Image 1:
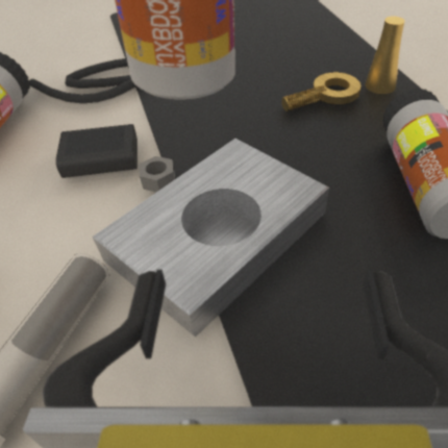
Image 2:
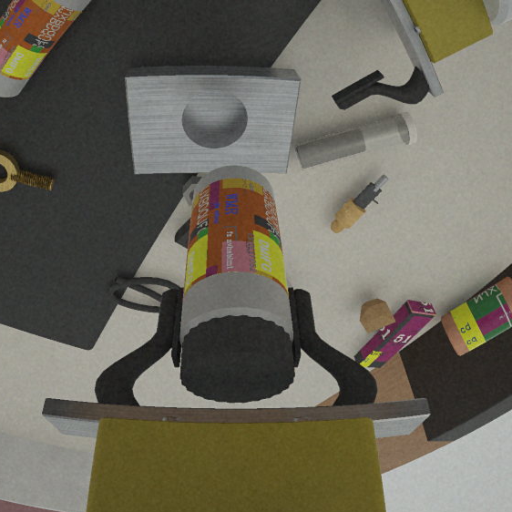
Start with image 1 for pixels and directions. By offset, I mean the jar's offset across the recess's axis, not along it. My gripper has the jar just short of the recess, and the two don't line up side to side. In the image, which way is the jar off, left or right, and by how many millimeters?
Left, 7 mm
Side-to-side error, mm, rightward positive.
-7 mm
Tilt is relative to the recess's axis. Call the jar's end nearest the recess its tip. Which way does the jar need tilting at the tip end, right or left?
Right
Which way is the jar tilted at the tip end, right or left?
Left
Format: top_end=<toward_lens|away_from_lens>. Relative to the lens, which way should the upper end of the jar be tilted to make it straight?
top_end=toward_lens
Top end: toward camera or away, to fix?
toward
